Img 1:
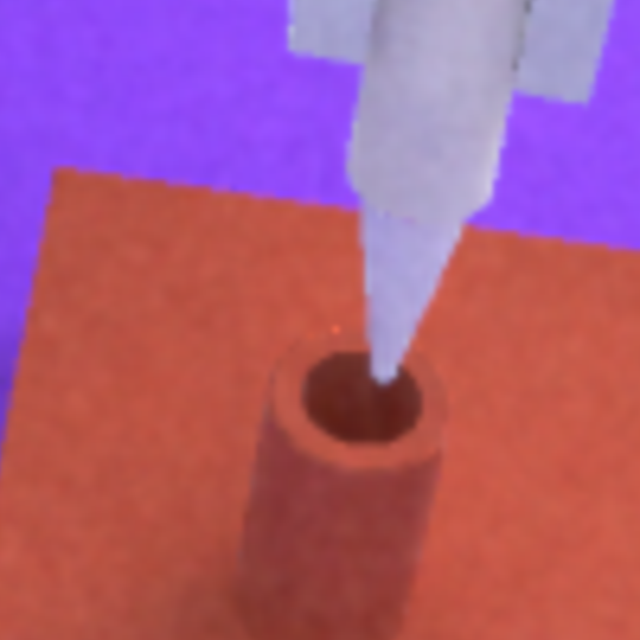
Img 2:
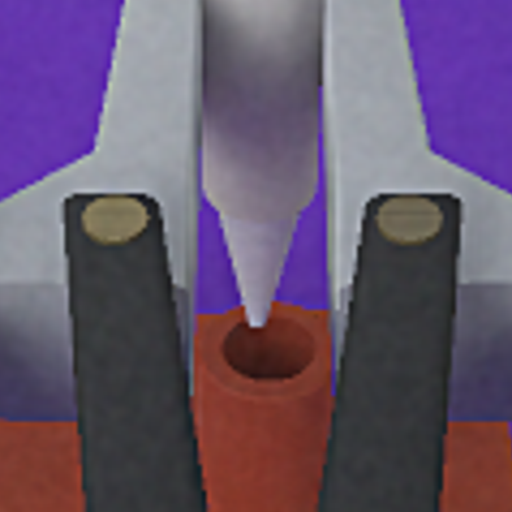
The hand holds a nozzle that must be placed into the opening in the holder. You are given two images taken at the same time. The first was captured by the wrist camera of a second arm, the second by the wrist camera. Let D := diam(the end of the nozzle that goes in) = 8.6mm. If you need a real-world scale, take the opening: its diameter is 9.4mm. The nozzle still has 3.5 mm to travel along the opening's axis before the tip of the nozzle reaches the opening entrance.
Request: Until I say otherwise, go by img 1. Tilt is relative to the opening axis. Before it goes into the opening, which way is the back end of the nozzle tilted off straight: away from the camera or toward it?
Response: The back end is tilted 5° away from the camera.
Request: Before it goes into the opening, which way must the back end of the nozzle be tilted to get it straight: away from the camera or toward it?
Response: The back end must be tilted 5° toward the camera.
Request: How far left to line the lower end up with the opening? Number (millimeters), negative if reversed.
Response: 1.2
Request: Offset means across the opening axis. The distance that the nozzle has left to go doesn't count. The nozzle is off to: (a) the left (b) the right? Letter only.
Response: b
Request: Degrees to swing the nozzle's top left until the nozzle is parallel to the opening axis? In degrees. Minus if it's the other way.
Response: -1
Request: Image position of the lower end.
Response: (382, 372)
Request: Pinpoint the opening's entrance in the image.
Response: (361, 397)
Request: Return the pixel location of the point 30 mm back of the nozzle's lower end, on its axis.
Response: (440, 64)
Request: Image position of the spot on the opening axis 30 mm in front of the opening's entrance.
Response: (418, 120)
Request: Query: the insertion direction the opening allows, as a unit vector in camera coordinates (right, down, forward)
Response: [-0.15, 0.72, 0.68]
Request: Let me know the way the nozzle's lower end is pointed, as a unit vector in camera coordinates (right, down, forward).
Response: [-0.14, 0.78, 0.61]
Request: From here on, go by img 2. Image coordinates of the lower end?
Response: (257, 320)
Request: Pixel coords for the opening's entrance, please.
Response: (269, 347)
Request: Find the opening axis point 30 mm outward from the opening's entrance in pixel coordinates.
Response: (269, 113)
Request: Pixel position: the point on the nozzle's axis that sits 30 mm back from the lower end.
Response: (261, 100)
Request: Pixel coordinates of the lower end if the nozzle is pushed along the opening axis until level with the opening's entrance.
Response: (257, 346)
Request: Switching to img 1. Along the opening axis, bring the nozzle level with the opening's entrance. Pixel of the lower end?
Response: (376, 403)
